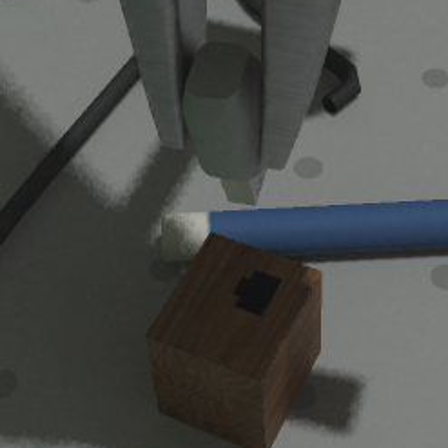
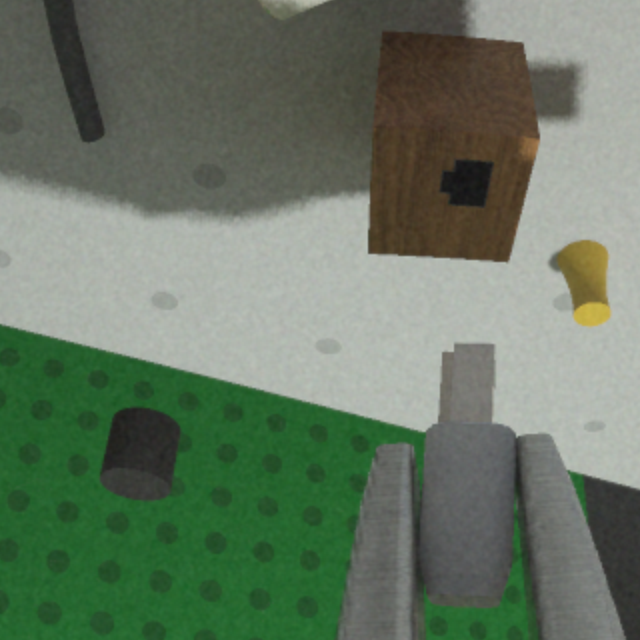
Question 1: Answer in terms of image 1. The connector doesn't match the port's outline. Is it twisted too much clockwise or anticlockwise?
anticlockwise

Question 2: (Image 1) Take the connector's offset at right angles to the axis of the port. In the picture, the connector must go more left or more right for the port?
More right

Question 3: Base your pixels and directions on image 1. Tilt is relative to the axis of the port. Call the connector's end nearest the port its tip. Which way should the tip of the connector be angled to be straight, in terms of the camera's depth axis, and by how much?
Toward the camera, 7°

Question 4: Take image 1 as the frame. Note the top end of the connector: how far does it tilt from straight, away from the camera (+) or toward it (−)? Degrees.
-7°

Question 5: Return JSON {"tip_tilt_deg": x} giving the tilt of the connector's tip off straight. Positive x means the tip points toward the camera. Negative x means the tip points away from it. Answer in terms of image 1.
{"tip_tilt_deg": -7}

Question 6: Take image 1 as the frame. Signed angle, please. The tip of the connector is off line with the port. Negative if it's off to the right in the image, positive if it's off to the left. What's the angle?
-7°
